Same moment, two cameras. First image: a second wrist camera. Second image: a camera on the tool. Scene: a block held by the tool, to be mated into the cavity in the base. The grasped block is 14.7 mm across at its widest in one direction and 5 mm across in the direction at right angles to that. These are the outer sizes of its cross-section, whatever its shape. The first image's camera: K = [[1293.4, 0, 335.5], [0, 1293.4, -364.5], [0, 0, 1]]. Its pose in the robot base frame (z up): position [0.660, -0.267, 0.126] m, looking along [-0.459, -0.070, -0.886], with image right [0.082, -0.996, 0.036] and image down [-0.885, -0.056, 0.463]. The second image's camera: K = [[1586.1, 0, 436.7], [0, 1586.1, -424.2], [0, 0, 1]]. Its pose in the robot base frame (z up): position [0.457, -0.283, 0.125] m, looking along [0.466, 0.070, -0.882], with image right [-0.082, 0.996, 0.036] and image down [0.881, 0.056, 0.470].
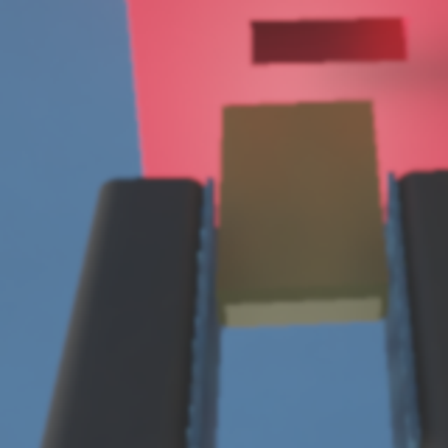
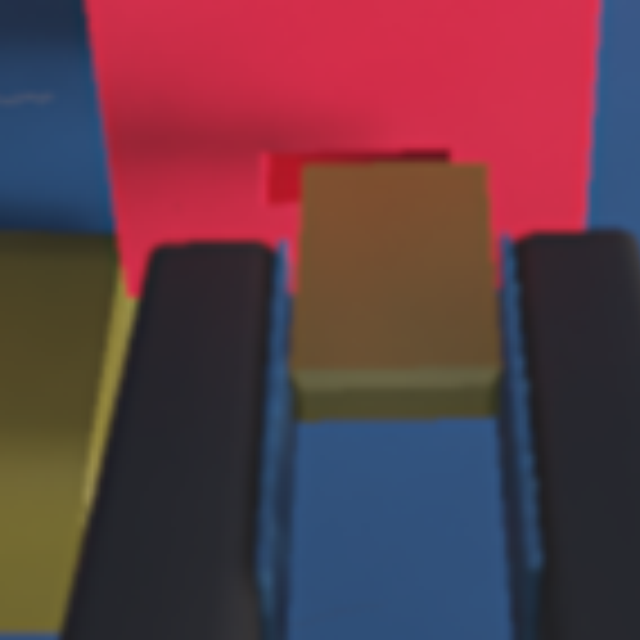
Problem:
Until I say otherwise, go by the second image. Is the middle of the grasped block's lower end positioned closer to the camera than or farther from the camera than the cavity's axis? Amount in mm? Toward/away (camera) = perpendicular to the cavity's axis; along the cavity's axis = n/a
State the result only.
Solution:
5 mm closer
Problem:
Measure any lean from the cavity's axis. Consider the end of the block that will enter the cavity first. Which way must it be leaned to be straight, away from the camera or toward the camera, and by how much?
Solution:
Toward the camera, 3°
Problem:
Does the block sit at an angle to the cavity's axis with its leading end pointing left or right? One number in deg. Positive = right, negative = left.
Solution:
1
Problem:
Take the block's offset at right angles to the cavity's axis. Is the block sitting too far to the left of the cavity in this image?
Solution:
No
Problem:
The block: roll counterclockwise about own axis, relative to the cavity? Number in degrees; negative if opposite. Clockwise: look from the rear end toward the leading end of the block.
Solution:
0
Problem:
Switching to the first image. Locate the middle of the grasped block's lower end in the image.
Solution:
[297, 112]
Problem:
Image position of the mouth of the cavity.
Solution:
[329, 41]
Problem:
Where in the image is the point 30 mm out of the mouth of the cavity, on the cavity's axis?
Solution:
[341, 321]
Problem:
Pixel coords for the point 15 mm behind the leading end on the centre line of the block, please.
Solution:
[301, 253]
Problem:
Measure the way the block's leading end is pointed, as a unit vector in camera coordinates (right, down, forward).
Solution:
[-0.05, -0.51, 0.86]
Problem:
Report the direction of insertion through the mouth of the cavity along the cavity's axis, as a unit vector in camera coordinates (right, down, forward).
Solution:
[-0.04, -0.46, 0.89]
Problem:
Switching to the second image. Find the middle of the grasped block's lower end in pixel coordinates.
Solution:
[396, 178]
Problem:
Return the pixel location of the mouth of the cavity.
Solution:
[356, 176]
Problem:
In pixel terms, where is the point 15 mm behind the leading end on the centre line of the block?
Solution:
[395, 336]
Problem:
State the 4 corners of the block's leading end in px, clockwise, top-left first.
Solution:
[314, 164], [476, 161], [476, 192], [315, 195]
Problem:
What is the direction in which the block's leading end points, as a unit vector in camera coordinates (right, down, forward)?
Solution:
[-0.02, -0.42, 0.91]
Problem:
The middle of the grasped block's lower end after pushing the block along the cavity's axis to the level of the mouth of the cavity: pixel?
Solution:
[395, 134]
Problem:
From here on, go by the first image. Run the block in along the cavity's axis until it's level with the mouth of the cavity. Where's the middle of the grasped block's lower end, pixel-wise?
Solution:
[297, 77]
